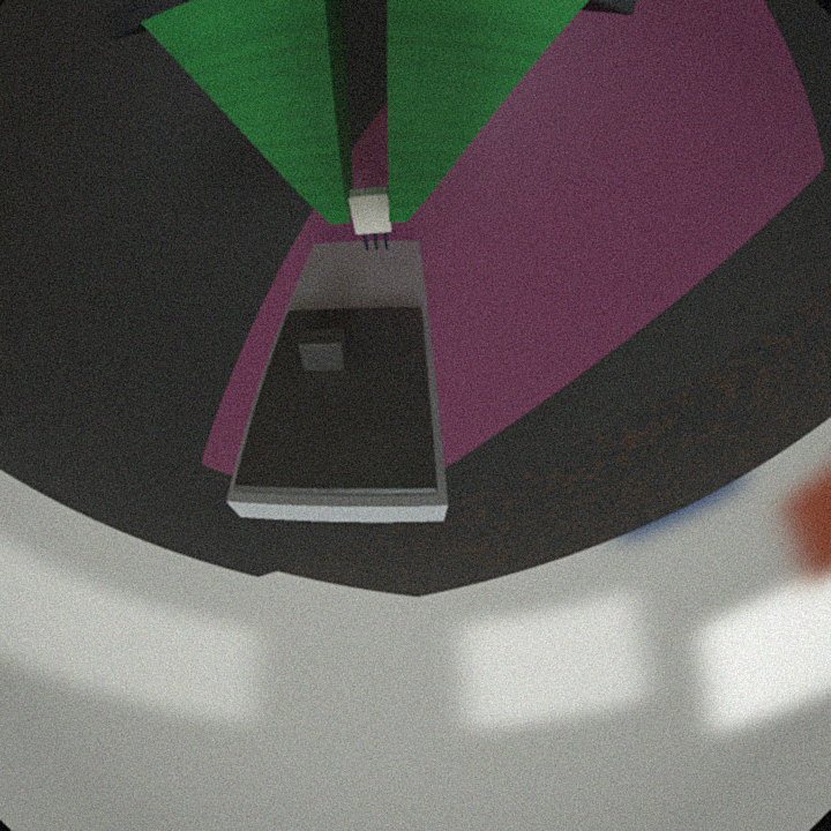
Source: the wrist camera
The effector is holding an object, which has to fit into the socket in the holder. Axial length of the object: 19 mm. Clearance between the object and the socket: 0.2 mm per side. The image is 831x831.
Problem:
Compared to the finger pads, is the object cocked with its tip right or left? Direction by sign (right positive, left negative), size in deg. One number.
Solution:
+3.7
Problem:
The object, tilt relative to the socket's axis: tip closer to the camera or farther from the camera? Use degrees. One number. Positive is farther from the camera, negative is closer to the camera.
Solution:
+19.9
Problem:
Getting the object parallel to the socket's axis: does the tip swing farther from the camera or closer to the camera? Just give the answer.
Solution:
Closer
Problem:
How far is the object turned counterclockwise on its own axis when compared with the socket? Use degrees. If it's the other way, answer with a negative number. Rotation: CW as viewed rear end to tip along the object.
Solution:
0.0
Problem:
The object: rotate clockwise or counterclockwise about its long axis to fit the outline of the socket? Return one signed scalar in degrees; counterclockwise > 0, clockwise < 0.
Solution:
0.0
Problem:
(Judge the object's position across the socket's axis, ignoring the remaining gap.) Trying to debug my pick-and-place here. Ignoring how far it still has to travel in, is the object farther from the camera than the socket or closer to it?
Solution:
Farther
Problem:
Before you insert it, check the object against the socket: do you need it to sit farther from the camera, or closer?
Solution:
Closer
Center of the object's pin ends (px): [377, 248]
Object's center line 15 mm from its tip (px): [370, 205]
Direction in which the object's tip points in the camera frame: [0.03, 0.31, 0.95]
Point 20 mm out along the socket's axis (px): [310, 276]
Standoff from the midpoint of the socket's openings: 23 mm
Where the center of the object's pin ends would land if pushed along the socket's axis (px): [379, 318]
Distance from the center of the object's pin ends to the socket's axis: 18 mm
